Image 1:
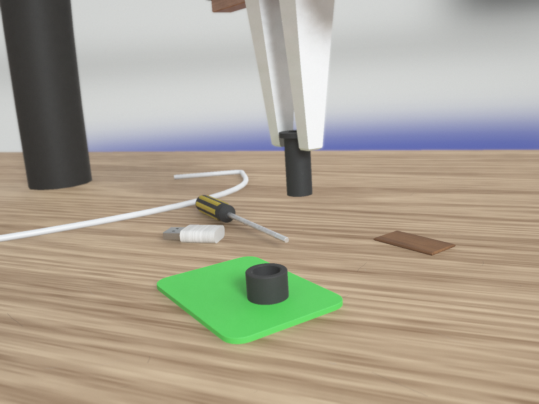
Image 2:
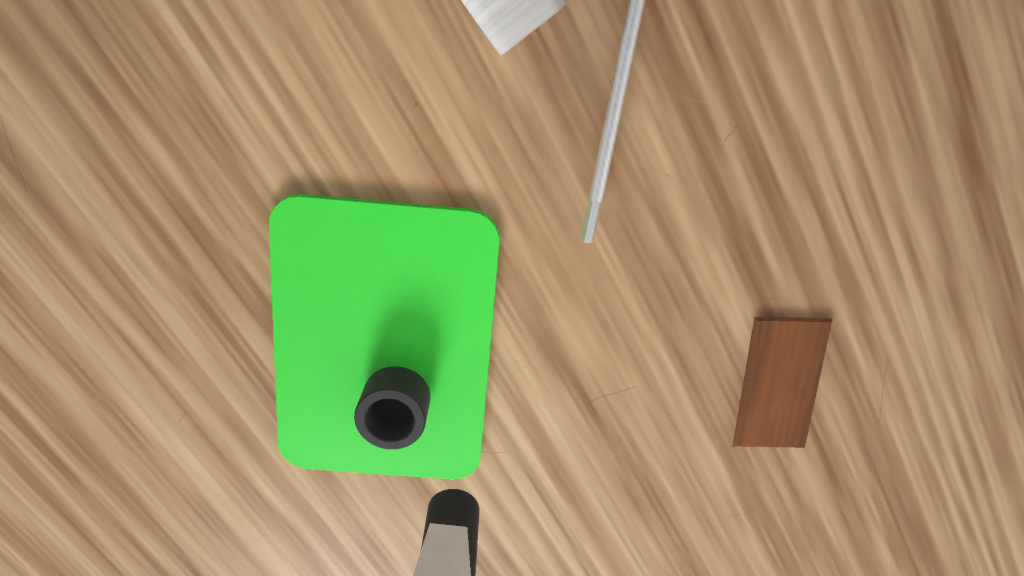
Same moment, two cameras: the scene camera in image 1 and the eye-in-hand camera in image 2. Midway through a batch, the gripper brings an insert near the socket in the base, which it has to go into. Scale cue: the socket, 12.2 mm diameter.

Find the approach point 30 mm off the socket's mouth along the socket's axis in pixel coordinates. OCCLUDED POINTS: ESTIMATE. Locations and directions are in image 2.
[366, 499]

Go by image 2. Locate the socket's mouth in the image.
[389, 420]

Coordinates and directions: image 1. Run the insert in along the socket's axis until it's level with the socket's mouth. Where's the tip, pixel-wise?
[303, 260]

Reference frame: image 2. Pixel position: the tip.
[453, 509]

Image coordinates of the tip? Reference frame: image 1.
[299, 194]

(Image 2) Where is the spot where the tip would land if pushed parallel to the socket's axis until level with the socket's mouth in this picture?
[462, 430]

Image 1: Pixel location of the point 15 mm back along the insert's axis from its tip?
[297, 158]

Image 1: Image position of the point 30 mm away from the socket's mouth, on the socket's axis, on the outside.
[261, 200]

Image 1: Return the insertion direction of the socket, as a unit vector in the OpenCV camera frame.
[0.06, 0.97, 0.23]

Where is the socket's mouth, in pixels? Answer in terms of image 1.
[266, 270]
